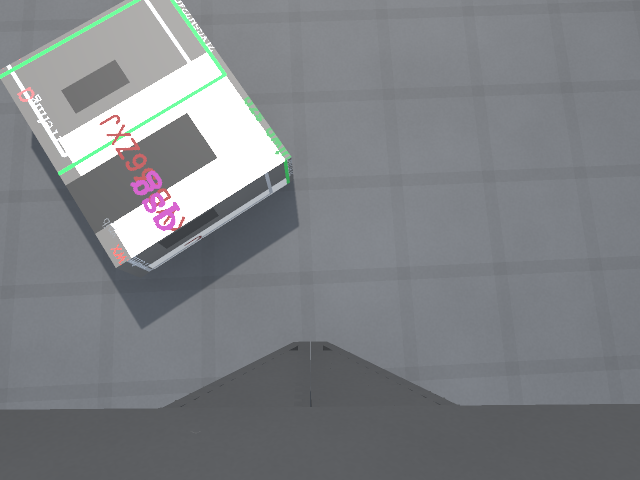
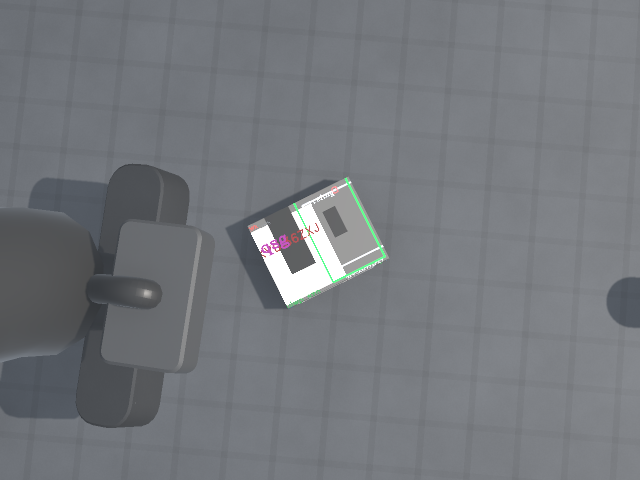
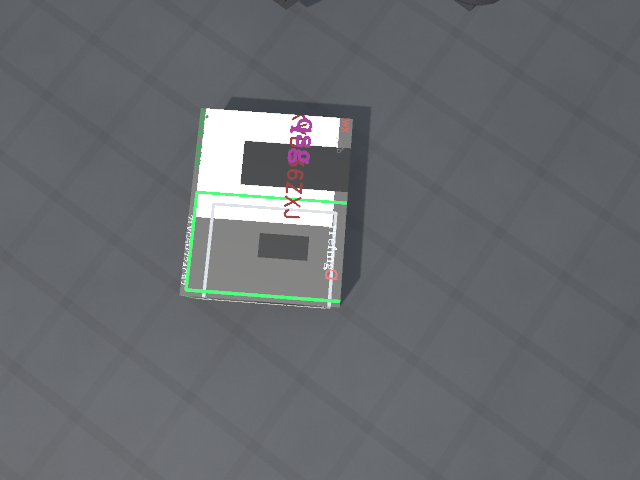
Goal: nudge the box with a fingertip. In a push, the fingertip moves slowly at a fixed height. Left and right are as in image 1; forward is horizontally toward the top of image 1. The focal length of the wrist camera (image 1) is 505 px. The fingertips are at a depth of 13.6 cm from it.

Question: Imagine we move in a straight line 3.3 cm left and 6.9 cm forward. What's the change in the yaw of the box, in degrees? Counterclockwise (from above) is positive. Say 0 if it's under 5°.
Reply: 16

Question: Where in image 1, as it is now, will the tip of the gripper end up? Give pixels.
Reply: (200, 130)

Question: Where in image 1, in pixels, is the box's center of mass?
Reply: (152, 128)
